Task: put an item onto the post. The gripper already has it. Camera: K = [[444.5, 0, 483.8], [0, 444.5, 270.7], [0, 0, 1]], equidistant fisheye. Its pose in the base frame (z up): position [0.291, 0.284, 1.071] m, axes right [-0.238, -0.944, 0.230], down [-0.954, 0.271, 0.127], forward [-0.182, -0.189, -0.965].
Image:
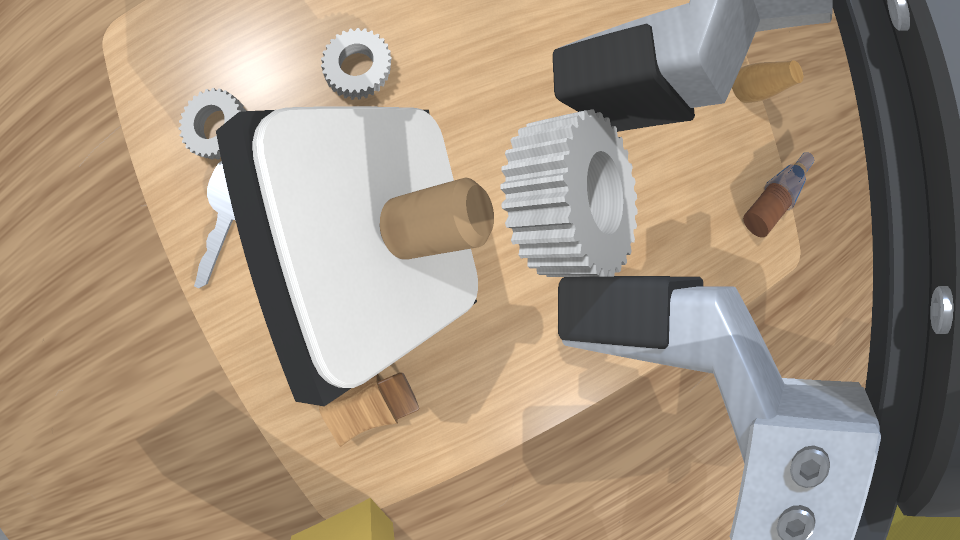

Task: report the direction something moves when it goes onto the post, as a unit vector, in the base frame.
[0.00, 0.74, -0.68]

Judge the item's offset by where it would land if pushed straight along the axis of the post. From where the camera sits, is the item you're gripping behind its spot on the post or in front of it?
Behind

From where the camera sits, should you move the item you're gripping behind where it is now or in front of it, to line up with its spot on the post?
In front

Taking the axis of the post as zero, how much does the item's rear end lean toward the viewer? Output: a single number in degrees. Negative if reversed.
11

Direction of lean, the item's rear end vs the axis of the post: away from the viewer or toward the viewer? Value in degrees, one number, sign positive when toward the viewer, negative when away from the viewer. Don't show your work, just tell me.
11

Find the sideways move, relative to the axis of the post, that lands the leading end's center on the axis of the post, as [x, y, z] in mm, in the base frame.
[0.6, 1.4, 1.5]

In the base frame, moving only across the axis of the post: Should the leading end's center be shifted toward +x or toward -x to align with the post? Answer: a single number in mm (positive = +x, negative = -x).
1
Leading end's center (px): [549, 198]
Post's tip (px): [480, 210]
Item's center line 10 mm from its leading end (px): [599, 193]
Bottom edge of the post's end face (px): [486, 236]
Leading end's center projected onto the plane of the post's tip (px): [486, 211]
